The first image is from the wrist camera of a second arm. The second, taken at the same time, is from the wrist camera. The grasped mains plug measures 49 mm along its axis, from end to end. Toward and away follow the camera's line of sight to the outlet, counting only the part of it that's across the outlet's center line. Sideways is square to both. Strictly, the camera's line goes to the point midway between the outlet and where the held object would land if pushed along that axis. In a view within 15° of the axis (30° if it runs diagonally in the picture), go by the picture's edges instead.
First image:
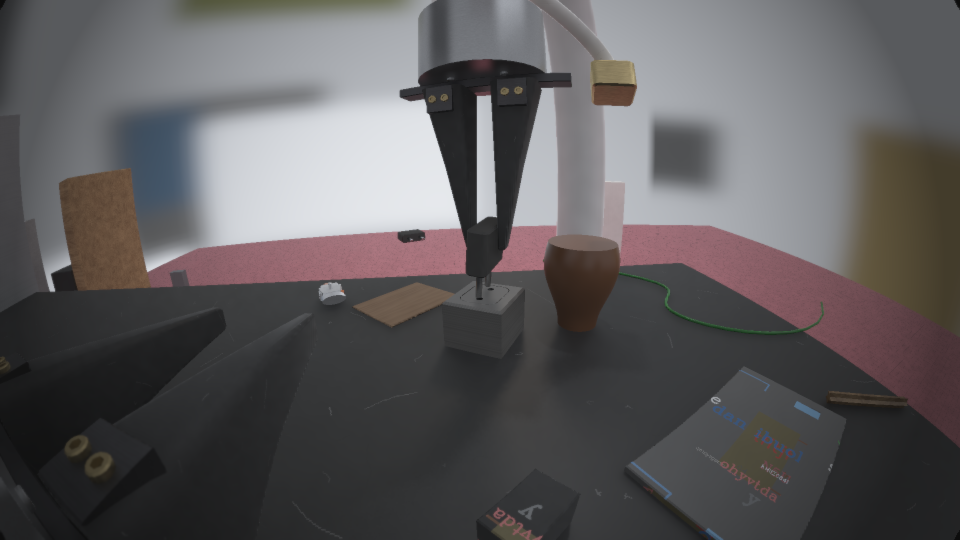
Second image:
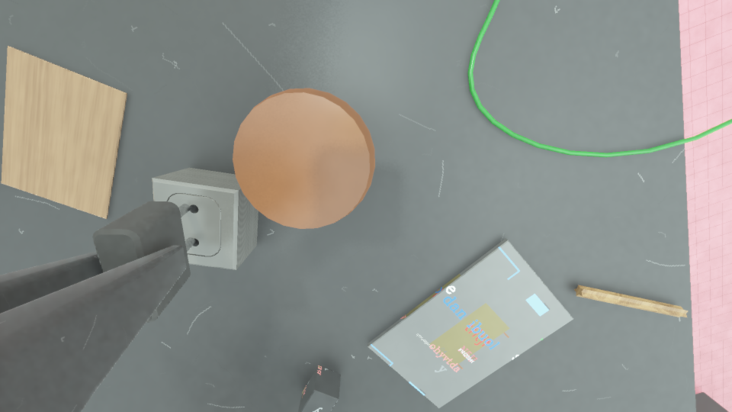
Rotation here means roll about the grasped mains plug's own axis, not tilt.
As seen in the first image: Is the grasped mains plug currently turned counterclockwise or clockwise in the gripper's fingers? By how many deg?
4.2 degrees clockwise

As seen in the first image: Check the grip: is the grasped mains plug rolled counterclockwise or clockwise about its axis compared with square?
clockwise
